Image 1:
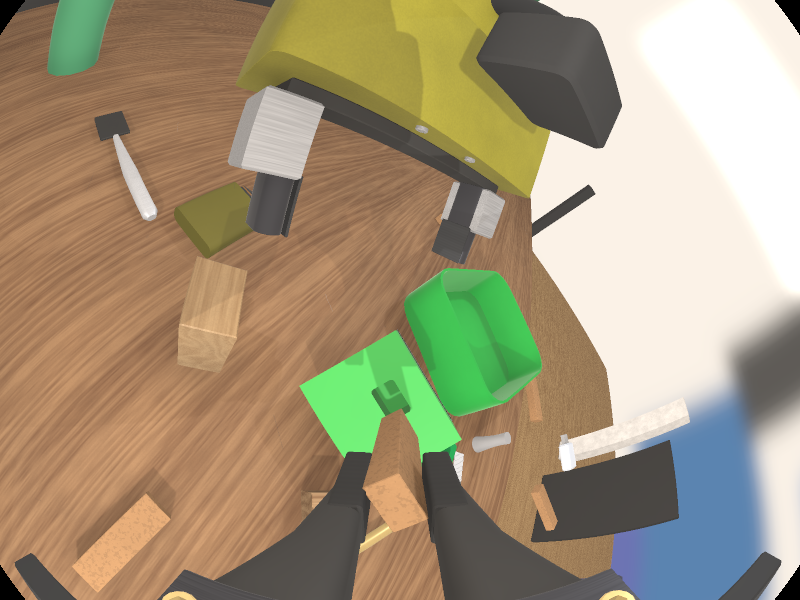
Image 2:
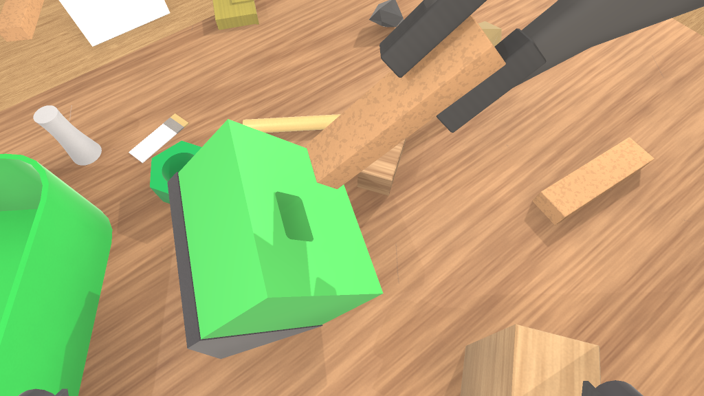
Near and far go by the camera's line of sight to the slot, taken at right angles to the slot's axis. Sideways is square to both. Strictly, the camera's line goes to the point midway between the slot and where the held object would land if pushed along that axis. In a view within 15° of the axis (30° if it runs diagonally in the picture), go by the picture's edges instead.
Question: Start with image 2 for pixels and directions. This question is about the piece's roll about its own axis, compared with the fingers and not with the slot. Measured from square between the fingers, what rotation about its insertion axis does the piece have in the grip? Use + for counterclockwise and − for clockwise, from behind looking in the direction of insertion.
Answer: 28°

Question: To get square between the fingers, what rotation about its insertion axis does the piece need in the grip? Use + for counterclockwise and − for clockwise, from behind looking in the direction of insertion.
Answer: -28°

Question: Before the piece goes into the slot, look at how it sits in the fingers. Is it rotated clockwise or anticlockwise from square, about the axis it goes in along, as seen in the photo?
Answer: It's rotated anticlockwise from square.

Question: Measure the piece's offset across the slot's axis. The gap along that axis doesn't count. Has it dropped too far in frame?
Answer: No

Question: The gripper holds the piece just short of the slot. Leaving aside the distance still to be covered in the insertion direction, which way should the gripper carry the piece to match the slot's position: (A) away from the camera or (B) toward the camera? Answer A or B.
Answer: B

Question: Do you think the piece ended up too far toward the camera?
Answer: No

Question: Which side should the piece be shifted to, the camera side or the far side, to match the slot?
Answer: The camera side, 6.7 mm.
